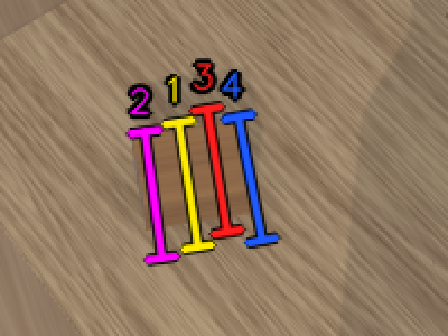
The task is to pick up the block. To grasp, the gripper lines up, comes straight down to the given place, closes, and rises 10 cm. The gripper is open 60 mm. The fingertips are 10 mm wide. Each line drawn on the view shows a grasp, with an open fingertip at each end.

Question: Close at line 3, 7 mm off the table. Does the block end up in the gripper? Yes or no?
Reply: Yes
